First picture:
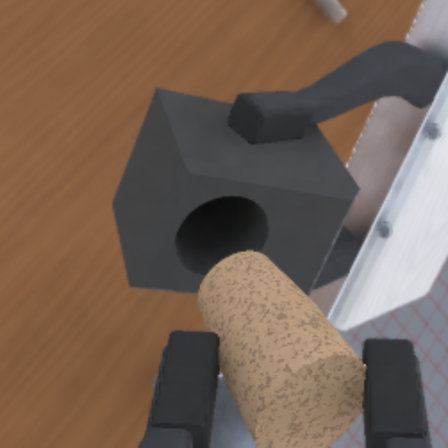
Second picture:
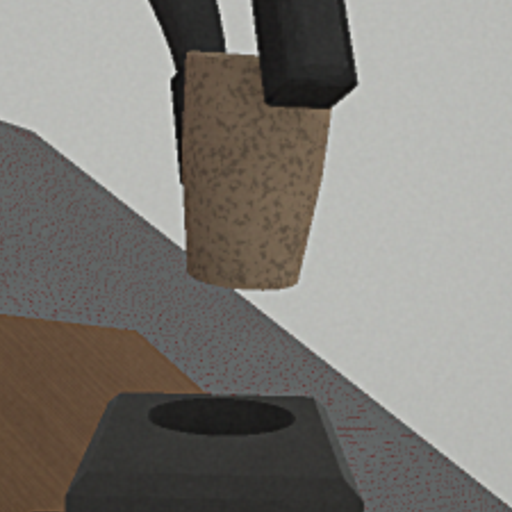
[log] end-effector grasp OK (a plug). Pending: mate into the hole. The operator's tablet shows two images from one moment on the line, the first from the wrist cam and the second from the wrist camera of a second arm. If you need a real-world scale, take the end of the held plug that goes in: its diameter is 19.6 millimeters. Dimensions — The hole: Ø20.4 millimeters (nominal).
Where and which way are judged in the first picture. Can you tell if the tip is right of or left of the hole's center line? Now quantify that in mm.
1 mm left
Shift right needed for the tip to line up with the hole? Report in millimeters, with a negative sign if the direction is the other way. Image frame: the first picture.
1
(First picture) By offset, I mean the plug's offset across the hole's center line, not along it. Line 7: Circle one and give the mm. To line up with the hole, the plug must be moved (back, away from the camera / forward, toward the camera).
Back, away from the camera, 4 mm
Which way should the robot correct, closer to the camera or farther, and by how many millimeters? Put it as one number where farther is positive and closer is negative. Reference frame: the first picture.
+4 mm
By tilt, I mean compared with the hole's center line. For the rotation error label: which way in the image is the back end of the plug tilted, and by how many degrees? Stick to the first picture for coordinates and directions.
Right, 9°
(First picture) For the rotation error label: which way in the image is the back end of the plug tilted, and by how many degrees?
Right, 9°
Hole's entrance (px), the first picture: [222, 236]
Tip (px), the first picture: [236, 286]
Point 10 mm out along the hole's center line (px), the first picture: [235, 268]
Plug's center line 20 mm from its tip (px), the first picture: [285, 362]
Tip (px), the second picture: [242, 274]
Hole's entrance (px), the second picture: [220, 415]
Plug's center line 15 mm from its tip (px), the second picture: [252, 169]
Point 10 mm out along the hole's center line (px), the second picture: [222, 341]
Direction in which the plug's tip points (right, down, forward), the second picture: [-0.09, 0.99, 0.11]
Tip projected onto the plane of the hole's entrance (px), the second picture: [239, 410]
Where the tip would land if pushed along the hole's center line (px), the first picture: [213, 224]
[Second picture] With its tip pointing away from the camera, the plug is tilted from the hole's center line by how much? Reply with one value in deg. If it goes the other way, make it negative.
8
